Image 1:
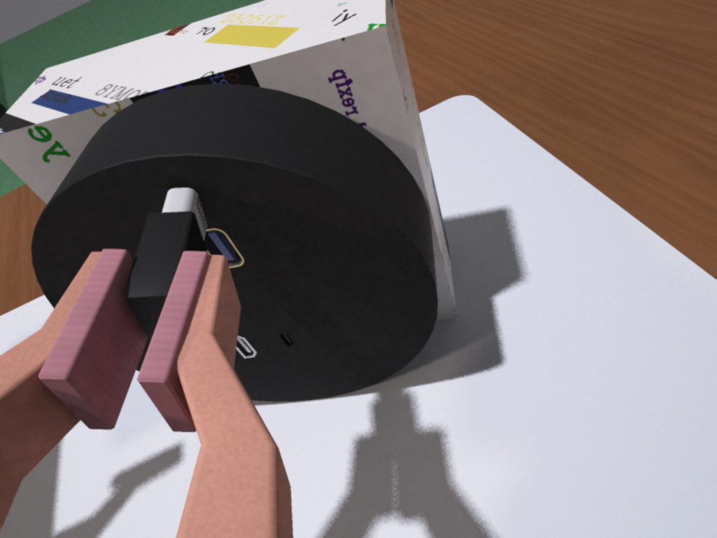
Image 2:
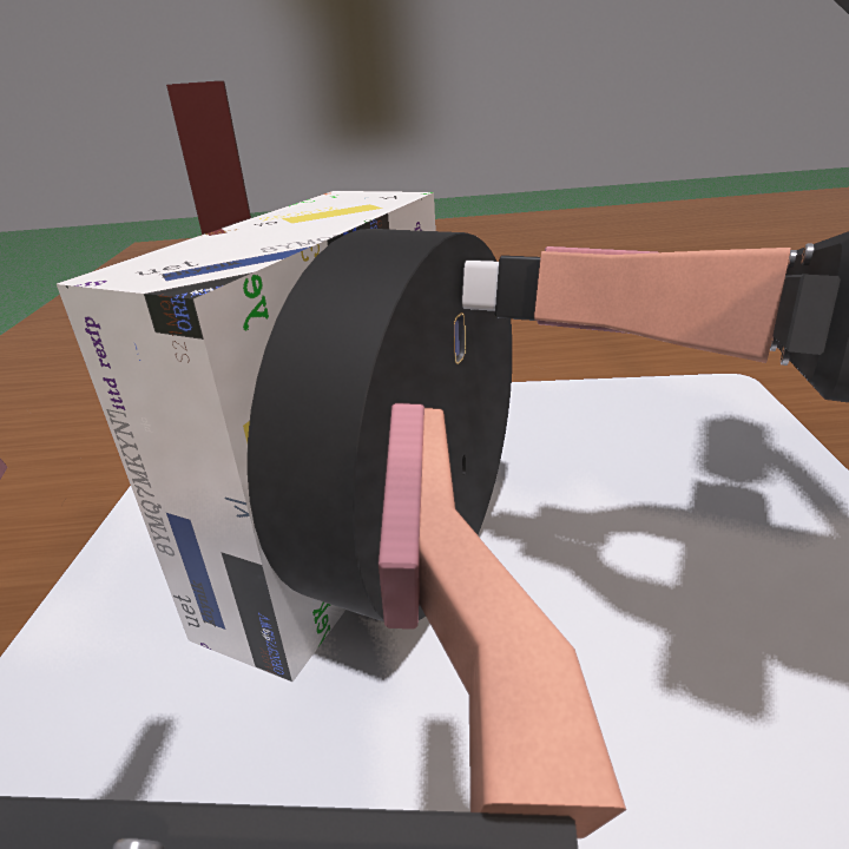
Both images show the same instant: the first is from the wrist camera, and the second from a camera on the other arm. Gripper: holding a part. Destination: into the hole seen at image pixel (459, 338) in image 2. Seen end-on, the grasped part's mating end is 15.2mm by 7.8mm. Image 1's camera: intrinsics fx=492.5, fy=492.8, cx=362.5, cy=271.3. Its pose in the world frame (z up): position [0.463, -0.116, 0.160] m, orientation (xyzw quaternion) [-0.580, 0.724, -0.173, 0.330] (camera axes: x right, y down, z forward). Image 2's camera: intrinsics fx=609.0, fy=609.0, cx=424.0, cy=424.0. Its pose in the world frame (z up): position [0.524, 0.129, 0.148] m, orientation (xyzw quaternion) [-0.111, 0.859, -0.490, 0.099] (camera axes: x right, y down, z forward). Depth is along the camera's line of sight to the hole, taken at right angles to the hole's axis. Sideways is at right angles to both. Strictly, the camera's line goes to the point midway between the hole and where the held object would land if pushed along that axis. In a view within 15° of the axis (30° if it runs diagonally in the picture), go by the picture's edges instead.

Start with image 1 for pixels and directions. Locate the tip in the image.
(187, 209)
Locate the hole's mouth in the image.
(220, 249)
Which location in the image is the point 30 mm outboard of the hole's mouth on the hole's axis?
(195, 332)
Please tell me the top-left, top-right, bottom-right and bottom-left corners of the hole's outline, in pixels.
(194, 233), (220, 228), (245, 263), (221, 268)
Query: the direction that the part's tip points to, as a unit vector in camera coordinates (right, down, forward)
[-0.08, -0.75, 0.66]
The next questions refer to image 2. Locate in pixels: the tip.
(466, 284)
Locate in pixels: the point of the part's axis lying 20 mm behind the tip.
(528, 288)
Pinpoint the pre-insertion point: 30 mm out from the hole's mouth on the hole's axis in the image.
(547, 348)
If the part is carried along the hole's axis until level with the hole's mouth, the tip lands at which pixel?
(458, 284)
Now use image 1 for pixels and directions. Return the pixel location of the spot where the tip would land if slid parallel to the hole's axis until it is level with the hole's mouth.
(190, 203)
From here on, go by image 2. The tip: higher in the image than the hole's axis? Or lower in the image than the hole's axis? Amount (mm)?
Higher, 17.6 mm
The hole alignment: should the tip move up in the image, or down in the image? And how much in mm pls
Down, 17.6 mm
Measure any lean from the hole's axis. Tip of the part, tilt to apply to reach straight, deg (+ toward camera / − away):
-6°
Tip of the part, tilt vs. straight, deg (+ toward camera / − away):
6°
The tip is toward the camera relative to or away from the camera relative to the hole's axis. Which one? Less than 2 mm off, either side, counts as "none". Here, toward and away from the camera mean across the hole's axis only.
Toward
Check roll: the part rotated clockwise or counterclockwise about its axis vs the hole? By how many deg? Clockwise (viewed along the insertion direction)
Clockwise, 17°
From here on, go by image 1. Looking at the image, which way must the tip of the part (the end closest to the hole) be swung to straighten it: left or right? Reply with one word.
right
